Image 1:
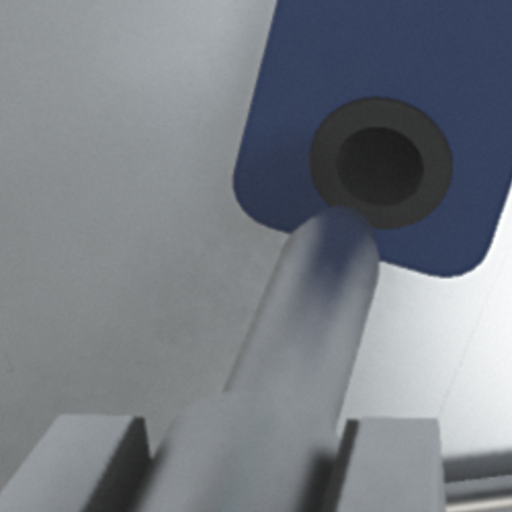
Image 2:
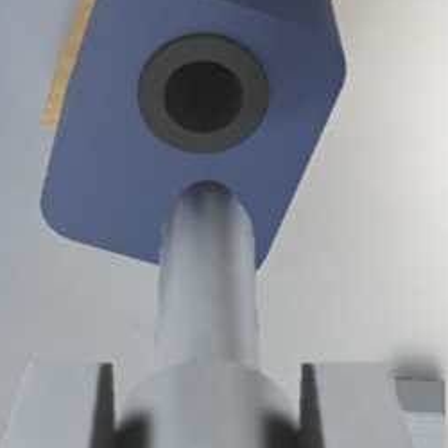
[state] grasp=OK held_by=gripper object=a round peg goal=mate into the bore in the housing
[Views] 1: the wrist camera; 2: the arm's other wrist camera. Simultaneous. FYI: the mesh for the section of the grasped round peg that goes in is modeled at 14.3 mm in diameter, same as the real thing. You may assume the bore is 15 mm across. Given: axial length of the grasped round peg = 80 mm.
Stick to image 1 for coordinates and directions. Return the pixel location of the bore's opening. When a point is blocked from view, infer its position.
[379, 166]
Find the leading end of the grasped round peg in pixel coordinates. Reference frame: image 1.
[341, 234]
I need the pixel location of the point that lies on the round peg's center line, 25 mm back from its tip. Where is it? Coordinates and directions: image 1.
[306, 331]
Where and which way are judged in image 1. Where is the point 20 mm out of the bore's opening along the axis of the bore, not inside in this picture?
[360, 224]
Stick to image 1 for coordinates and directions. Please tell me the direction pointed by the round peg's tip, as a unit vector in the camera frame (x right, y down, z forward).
[0.08, -0.36, 0.93]
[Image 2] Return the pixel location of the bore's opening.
[203, 97]
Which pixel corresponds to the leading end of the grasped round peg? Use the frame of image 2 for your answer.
[207, 205]
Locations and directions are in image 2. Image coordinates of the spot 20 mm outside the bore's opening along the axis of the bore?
[202, 150]
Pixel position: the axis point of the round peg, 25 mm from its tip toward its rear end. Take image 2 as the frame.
[207, 296]
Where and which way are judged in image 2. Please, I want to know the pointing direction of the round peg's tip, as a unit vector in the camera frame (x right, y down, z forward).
[0.00, -0.46, 0.89]
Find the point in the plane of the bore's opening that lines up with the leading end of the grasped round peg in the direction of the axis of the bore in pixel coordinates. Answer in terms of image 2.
[207, 117]
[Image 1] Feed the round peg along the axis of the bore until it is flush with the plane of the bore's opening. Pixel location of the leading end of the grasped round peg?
[373, 144]
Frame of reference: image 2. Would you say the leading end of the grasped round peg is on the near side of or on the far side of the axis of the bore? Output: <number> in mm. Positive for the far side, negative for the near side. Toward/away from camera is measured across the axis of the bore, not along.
4.2
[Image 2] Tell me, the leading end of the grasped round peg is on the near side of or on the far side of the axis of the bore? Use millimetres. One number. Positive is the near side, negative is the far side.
-4.2
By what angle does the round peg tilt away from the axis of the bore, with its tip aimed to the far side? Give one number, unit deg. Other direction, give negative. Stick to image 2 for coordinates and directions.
0
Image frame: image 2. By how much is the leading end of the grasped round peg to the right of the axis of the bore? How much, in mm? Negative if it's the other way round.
0.8
